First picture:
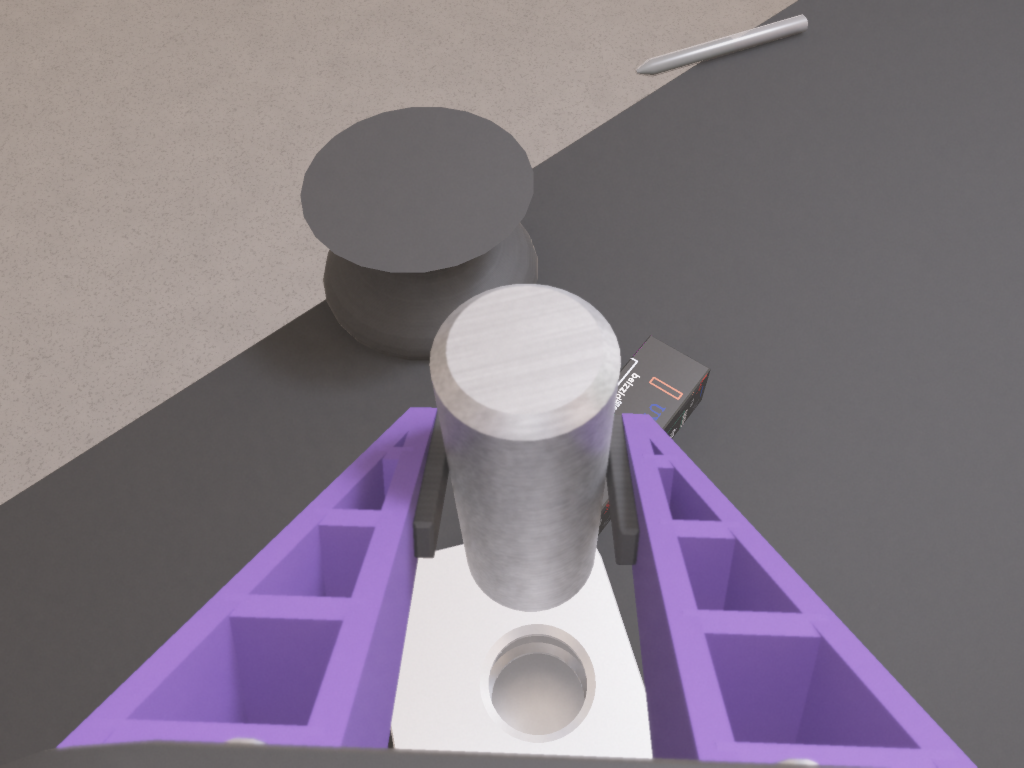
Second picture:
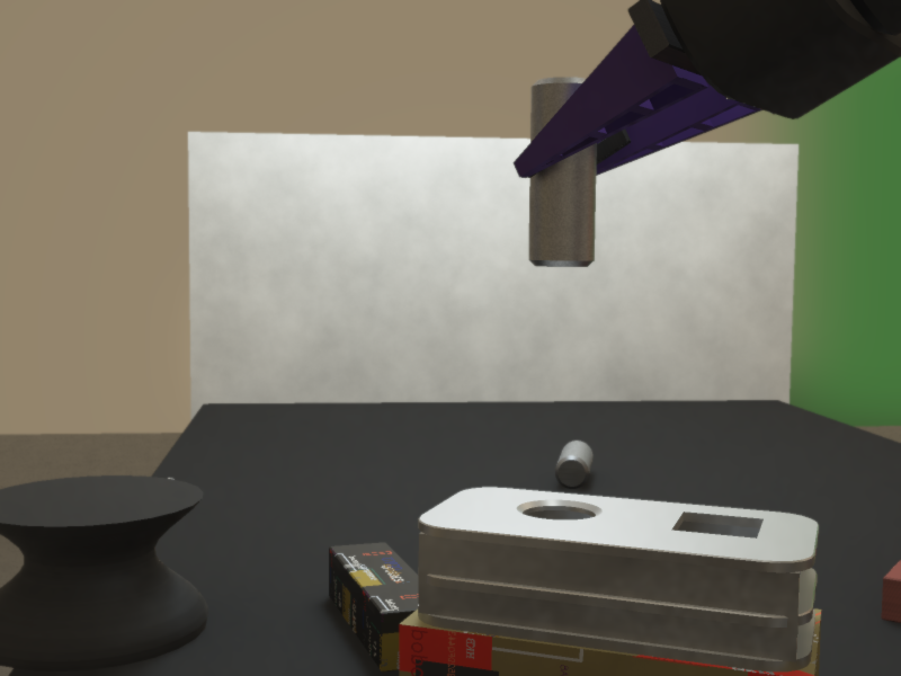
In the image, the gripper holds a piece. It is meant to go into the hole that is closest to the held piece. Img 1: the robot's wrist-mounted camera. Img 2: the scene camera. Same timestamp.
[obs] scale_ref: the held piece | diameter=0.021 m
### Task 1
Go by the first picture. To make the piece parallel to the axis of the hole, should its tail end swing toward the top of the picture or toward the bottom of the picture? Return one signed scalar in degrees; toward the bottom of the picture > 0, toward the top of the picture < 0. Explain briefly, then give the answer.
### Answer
Lower end at (530, 553)
50 mm back along its center line: (525, 388)
If it were straight, that would be at (527, 387)
The difference has a component of 0.6 px toward the bottom of the picture
At about 7.24 px/mm, that's 0.6 / 7.24 = 0.1 mm
Its tail end leans asin(0.1 / 50) = 0° that way
So: 0

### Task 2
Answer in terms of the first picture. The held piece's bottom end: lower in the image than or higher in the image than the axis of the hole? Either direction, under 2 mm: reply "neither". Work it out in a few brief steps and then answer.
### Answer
Lower end at (530, 553), hole at (537, 681)
Gap along the axis ≈ 79.1 mm
Pushed straight in, it lands at (533, 679)
Its miss has a component of 1.5 px toward the top of the picture
Scale that way ≈ 4.26 px/mm
Offset = 1.5 / 4.26 = 0.4 mm
So: neither

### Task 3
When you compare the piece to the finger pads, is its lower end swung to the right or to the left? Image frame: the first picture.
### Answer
Right

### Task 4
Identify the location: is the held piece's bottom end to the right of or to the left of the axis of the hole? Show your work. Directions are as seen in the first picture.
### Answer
Lower end at (530, 553), hole at (537, 681)
Gap along the axis ≈ 79.1 mm
Pushed straight in, it lands at (533, 679)
Its miss has a component of 4.4 px to the left
Scale that way ≈ 4.17 px/mm
Offset = 4.4 / 4.17 = 1.1 mm
So: Left
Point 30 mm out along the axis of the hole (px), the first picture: (537, 644)
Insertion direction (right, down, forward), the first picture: [0.03, 0.55, 0.84]
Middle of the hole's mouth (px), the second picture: (559, 509)
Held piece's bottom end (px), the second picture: (561, 266)
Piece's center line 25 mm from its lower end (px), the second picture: (562, 187)
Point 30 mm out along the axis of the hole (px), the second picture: (560, 418)
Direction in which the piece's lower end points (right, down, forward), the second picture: [-0.01, 1.00, 0.09]
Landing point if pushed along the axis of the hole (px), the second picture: (556, 510)

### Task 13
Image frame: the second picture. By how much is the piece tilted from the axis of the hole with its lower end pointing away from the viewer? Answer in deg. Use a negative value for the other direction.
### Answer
0
